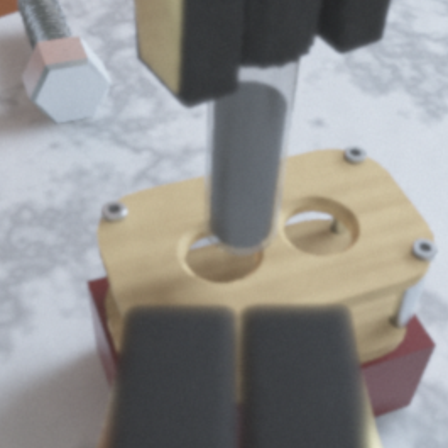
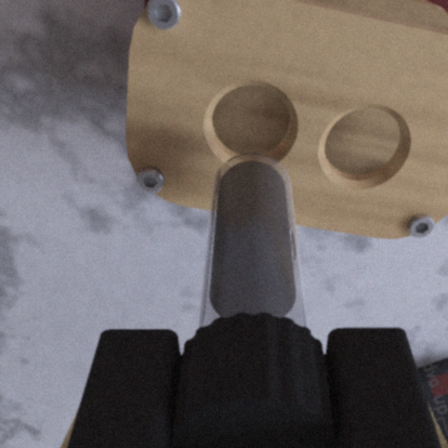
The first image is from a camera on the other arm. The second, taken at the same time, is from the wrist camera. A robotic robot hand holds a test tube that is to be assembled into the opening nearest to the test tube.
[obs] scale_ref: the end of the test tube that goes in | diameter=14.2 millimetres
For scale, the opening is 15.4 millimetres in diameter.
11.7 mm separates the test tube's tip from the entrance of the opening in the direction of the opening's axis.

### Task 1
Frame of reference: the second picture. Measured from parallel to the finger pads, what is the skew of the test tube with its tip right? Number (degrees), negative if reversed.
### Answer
0
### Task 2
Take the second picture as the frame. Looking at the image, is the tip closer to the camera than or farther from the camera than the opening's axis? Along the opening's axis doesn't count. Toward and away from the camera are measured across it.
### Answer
farther
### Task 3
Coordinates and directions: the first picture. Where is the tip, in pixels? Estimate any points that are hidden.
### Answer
(240, 230)
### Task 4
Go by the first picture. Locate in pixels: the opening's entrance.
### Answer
(220, 250)
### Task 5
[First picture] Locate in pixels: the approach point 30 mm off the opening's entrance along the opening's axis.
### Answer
(227, 139)
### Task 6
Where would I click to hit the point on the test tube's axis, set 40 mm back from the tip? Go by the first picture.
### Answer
(254, 51)
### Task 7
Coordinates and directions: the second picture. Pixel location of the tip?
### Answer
(251, 186)
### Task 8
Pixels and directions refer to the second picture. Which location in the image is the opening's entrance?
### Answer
(251, 128)
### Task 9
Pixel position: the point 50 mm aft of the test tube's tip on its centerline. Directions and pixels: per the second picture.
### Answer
(253, 413)
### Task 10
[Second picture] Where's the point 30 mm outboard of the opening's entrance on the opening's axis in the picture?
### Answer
(251, 213)
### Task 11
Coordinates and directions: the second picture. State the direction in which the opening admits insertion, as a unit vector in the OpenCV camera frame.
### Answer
[0.00, -0.66, 0.75]
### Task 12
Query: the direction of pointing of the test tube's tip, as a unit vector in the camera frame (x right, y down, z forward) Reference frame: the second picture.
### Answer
[0.00, -0.66, 0.75]
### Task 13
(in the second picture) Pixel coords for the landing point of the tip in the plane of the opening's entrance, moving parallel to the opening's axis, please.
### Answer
(251, 156)
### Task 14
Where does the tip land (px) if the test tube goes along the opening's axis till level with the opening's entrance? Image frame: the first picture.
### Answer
(236, 269)
